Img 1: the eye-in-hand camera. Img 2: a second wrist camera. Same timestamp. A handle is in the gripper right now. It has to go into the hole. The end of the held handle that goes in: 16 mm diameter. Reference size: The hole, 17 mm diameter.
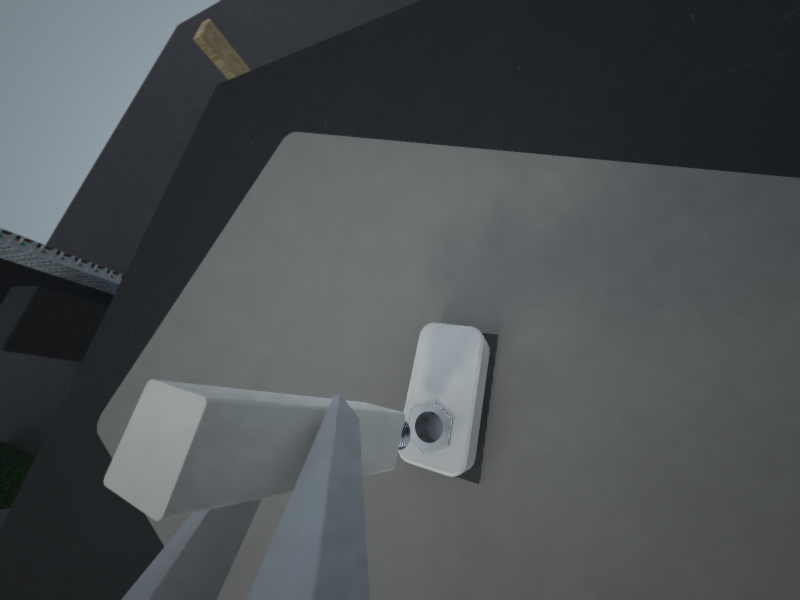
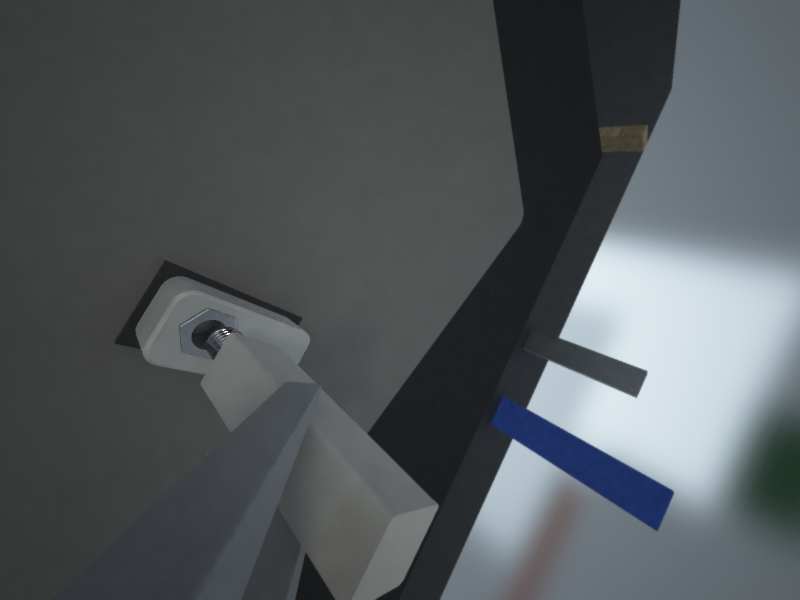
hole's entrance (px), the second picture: (210, 335)
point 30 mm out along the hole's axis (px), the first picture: (410, 426)
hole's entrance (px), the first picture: (428, 426)
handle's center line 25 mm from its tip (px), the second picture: (244, 366)
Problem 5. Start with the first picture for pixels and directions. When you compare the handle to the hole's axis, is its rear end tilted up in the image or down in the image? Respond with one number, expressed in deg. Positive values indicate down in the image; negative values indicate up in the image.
0.2
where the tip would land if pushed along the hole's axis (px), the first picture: (416, 432)
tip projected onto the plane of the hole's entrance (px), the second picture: (207, 320)
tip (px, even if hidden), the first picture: (397, 433)
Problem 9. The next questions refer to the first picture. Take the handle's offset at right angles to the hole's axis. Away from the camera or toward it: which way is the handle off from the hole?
away
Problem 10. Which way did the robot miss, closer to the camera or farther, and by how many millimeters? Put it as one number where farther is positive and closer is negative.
+8 mm
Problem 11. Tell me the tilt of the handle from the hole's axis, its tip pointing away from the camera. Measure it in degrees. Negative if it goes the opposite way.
-0.5
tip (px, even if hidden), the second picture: (224, 342)
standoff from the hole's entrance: 29 mm
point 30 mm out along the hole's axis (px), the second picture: (228, 359)
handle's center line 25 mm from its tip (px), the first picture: (374, 434)
